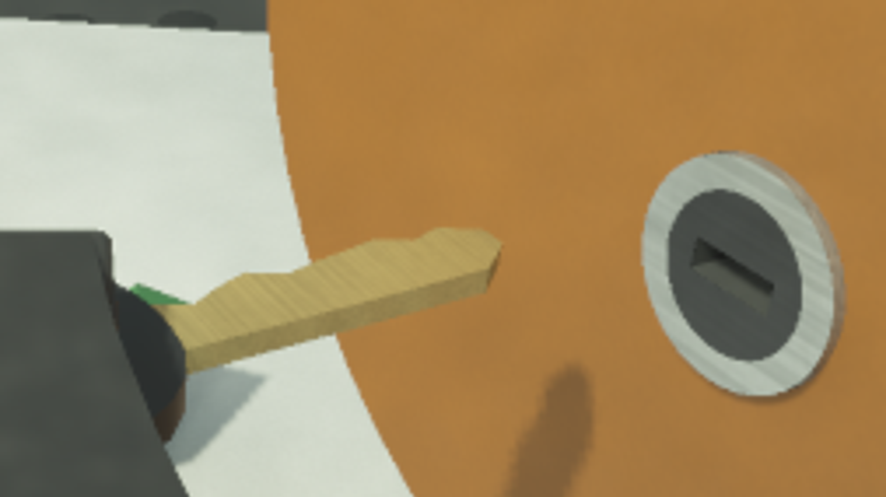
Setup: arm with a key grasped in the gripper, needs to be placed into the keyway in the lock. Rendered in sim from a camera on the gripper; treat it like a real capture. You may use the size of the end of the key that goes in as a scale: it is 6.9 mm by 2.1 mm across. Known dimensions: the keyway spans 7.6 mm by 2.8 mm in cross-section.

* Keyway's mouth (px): (731,275)
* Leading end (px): (491,248)
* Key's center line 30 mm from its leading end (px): (133,343)
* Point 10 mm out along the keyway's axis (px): (623,306)
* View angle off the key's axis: 55°
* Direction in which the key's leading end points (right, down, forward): [0.91, -0.23, 0.34]
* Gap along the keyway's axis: 14.0 mm
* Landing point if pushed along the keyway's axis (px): (638,210)

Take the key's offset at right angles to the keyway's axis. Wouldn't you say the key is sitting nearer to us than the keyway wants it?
No

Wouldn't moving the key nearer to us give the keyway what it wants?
Yes
